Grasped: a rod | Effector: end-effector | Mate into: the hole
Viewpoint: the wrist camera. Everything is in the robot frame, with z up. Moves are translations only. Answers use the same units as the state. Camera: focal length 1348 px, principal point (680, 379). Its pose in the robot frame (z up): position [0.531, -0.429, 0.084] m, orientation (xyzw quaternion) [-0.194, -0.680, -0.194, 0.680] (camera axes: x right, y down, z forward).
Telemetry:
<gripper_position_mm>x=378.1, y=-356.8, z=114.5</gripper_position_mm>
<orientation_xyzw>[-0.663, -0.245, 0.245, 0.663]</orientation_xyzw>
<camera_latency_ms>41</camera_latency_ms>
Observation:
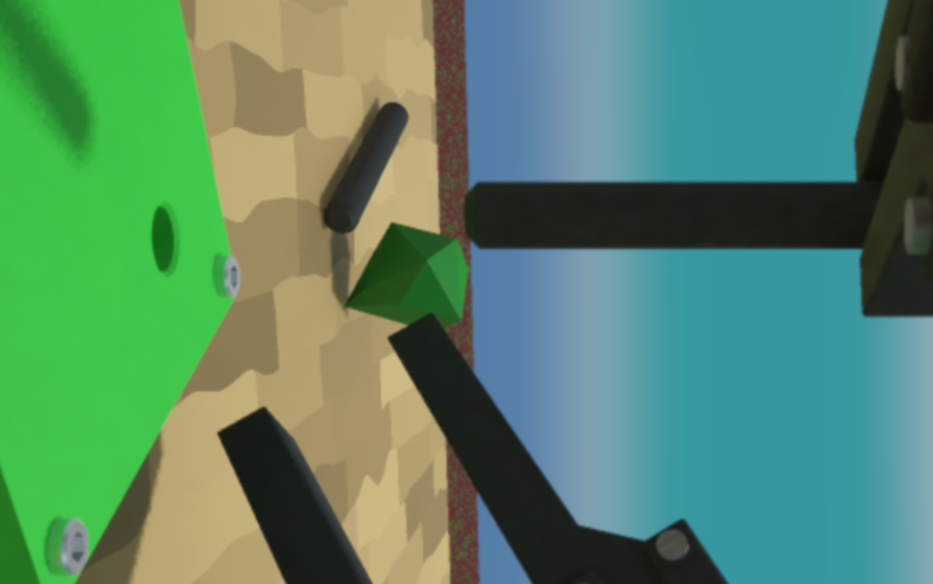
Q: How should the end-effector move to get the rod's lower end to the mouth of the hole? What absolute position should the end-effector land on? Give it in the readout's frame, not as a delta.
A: x=372.2, y=-350.7, z=74.4

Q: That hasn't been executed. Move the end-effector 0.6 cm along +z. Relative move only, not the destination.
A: x=0.0, y=0.0, z=6.0
